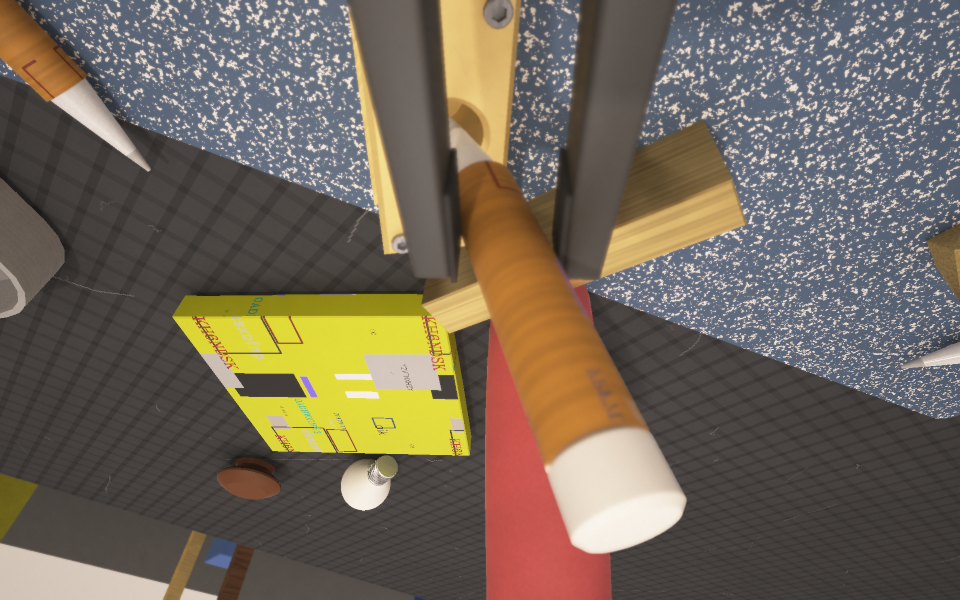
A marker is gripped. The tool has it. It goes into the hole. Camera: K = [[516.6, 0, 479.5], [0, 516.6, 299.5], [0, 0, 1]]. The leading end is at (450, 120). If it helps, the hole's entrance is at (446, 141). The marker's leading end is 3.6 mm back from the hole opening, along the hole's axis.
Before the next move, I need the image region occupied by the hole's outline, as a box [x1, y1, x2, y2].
[407, 103, 484, 174]
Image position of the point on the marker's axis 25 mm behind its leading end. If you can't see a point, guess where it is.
(476, 178)
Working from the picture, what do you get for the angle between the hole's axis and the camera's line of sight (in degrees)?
31
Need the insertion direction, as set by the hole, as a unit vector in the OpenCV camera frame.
[-0.20, -0.72, 0.67]
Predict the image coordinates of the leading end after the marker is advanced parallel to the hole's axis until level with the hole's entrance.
(448, 113)
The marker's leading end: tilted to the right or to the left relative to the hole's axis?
Left
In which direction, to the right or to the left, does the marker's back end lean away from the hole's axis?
Right
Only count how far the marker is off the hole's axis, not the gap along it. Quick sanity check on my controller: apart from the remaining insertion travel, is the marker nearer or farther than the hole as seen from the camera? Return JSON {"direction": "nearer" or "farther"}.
{"direction": "nearer"}
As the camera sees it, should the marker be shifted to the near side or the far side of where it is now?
the far side
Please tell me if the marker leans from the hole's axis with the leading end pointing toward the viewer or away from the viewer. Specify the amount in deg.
0°
